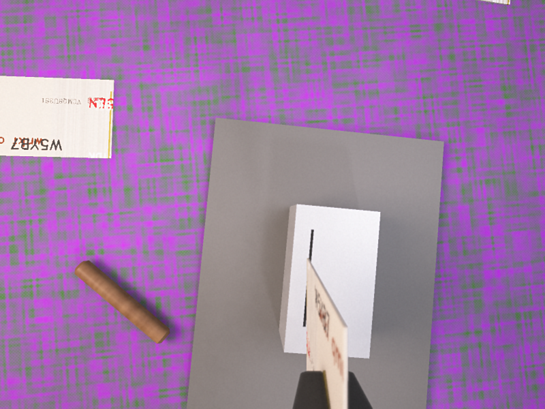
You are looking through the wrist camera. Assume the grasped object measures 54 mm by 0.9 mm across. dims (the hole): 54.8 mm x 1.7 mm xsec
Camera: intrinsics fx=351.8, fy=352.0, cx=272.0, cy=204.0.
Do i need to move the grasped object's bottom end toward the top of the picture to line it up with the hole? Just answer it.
yes
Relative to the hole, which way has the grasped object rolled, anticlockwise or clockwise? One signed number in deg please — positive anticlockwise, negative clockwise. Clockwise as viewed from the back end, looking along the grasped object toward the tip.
5
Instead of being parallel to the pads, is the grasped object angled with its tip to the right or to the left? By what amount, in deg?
0 degrees
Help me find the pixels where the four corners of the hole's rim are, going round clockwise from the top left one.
(311, 230), (313, 230), (305, 325), (302, 325)
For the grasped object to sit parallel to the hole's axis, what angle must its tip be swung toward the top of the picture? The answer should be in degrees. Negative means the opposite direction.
-4
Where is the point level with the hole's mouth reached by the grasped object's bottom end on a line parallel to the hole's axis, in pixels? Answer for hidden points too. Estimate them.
(298, 299)
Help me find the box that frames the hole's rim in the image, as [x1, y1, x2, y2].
[302, 230, 313, 325]
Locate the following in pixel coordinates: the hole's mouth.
(308, 277)
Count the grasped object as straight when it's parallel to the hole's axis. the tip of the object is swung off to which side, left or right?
right
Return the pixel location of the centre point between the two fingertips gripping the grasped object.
(326, 374)
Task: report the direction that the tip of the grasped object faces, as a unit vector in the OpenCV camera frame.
[0.00, -0.03, 1.00]
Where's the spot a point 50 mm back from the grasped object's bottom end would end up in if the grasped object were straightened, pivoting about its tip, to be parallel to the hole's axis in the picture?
(330, 356)
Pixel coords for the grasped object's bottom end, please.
(307, 315)
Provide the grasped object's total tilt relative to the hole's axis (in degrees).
5 degrees
